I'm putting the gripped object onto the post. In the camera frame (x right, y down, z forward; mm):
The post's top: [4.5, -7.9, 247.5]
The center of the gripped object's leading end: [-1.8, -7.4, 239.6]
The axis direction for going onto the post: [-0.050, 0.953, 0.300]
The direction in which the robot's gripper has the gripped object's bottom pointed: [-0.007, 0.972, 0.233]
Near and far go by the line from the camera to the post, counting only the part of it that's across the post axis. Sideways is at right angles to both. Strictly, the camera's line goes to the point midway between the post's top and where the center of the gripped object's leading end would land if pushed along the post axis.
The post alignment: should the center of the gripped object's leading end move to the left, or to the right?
Right

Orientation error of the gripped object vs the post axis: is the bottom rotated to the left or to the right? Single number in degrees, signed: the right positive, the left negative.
+2.6

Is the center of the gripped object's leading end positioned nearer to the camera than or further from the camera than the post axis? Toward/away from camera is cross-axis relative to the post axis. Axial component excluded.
Nearer

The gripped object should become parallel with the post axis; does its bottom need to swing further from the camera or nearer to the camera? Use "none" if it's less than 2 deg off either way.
Further
